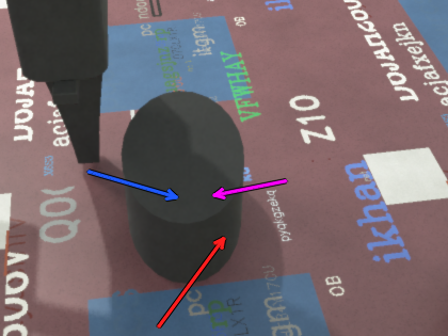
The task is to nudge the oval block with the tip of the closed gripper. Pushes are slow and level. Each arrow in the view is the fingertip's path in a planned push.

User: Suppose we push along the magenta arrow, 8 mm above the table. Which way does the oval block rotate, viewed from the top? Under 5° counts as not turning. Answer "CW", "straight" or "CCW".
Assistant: straight
